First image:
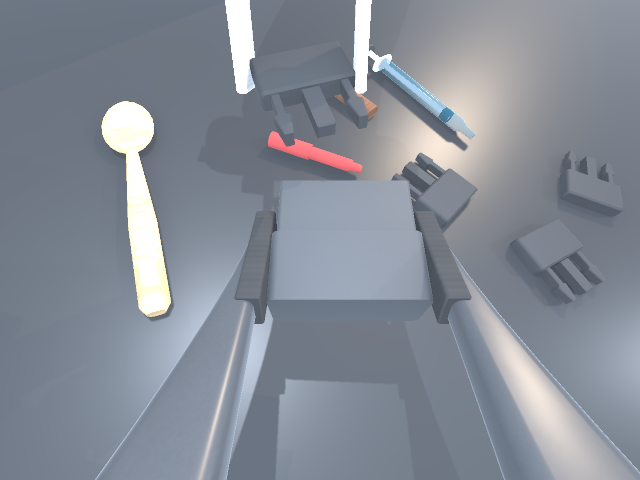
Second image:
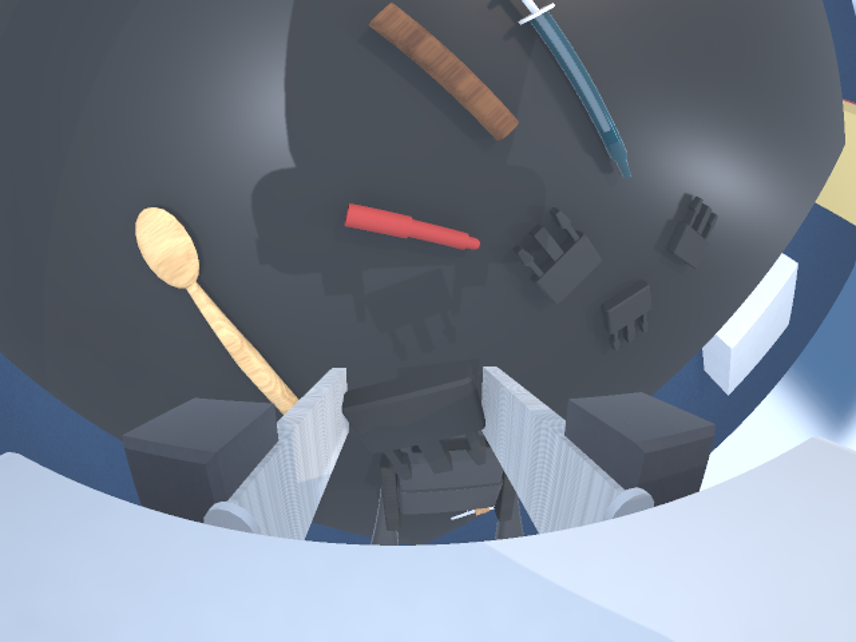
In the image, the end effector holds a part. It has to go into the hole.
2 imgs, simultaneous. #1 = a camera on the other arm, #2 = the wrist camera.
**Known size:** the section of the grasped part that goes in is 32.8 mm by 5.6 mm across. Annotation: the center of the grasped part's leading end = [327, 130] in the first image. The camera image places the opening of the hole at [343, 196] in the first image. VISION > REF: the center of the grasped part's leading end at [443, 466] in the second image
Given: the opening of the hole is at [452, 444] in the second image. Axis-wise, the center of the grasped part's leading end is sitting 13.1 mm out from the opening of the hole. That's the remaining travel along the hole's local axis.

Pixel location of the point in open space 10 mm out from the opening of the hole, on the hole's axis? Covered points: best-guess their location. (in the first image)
[342, 175]

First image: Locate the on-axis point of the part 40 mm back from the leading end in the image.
[296, 61]

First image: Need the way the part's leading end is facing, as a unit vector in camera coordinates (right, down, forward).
[0.29, 0.83, -0.47]

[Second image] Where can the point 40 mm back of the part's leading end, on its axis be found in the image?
[405, 391]

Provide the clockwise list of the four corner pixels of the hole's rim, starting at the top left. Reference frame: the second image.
[410, 440], [490, 434], [493, 447], [411, 453]

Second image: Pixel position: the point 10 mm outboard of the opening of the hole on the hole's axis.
[453, 429]

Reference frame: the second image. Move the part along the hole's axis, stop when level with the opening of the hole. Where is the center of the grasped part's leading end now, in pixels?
[441, 484]

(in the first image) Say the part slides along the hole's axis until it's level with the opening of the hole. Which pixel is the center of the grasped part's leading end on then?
[327, 159]

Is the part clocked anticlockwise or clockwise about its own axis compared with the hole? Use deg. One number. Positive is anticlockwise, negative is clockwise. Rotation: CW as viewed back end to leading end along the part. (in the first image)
-1

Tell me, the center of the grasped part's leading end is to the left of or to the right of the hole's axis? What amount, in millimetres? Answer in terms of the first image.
left, 5.0 mm

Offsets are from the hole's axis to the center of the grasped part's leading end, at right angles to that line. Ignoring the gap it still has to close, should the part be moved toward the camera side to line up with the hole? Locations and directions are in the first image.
No

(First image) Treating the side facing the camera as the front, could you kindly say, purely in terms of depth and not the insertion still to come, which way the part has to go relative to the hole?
Toward the back

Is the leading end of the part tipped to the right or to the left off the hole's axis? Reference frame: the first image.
right

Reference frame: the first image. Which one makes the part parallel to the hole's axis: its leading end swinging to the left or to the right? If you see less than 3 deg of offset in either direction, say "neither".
left

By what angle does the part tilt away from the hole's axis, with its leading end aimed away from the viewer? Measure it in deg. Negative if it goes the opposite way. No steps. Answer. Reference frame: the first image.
1

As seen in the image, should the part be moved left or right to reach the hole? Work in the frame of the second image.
Right
